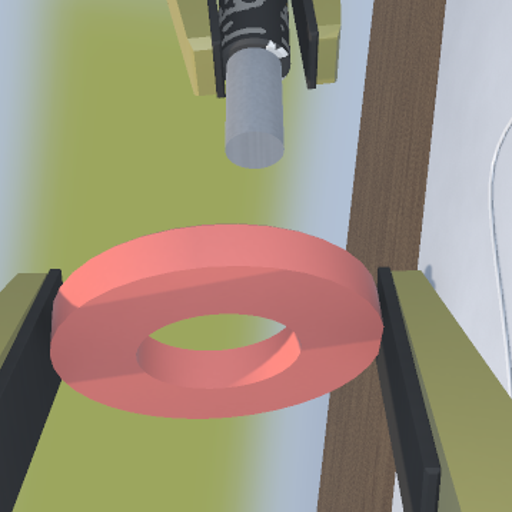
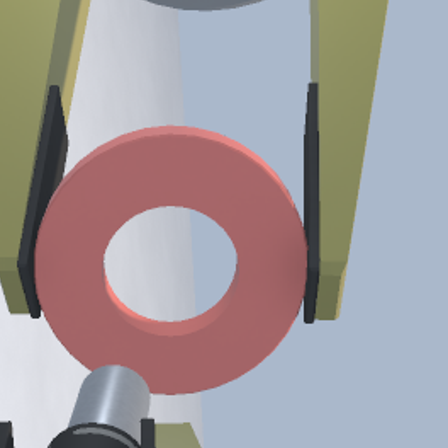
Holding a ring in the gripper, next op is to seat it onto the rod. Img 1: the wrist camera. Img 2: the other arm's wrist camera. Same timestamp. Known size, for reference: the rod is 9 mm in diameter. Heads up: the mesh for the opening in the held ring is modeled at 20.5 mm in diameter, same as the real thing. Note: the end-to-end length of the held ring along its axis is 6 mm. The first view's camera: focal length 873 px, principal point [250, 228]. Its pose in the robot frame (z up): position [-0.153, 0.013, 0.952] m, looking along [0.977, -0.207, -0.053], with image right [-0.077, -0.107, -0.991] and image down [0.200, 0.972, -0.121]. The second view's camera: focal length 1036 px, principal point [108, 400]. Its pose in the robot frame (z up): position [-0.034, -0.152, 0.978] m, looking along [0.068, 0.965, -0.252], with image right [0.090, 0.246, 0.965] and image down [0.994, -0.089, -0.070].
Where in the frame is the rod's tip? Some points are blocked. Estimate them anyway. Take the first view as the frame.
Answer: [254, 150]
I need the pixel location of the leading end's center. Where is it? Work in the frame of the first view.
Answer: [216, 314]
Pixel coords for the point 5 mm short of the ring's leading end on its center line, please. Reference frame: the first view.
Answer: [218, 349]
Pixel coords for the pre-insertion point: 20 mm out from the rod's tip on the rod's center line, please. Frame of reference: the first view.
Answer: [255, 262]
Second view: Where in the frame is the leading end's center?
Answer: [170, 273]
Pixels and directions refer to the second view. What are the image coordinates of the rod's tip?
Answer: [114, 397]
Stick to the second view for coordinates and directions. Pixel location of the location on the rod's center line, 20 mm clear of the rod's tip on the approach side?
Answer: [130, 334]
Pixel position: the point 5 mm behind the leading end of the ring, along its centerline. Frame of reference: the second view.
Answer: [170, 261]
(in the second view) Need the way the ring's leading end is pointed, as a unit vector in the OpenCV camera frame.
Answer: [-0.05, 0.46, -0.89]
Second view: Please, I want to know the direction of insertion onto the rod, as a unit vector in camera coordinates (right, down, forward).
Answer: [-0.12, 0.45, -0.88]
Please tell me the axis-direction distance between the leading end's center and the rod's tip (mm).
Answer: 30.9
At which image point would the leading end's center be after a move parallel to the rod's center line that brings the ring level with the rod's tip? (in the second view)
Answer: [153, 359]
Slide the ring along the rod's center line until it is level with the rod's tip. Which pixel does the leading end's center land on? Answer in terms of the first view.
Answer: [220, 128]
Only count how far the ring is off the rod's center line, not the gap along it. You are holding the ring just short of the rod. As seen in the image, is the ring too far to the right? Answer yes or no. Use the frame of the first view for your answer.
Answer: No
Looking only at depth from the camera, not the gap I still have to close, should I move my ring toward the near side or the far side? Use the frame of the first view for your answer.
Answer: Toward the far side.
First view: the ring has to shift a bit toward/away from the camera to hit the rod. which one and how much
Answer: away, 5.1 mm
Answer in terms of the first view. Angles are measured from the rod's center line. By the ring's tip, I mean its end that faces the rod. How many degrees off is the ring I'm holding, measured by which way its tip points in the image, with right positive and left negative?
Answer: -4°
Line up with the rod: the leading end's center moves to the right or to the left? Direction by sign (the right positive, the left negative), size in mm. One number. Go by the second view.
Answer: -3.6
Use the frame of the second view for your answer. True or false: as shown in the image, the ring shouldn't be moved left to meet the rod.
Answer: False
